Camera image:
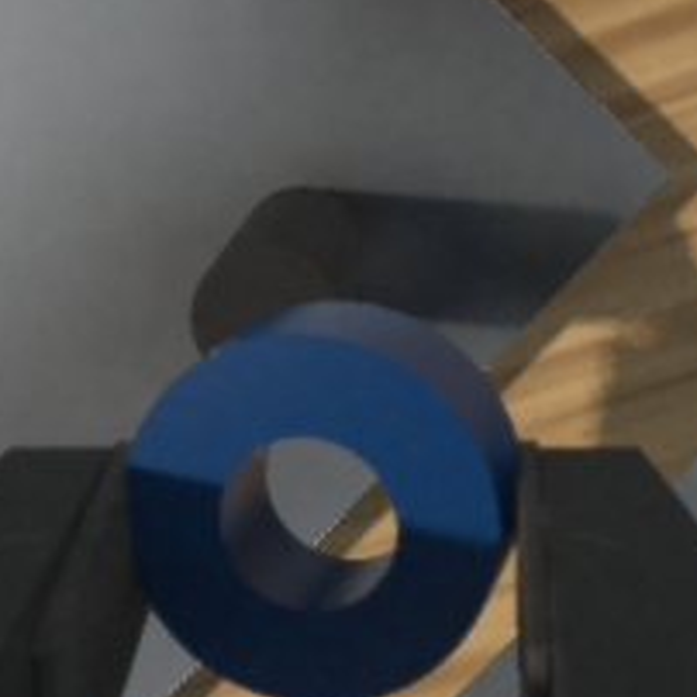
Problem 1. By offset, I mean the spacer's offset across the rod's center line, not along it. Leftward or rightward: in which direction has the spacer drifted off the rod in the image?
Rightward
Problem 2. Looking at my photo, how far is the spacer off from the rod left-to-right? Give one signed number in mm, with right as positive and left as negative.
+5 mm
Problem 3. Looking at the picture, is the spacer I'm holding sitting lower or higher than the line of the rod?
lower
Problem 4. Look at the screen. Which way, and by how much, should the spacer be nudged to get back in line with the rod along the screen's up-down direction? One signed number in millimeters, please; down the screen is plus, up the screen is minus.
-7 mm
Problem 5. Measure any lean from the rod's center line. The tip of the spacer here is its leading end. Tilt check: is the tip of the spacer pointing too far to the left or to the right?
right
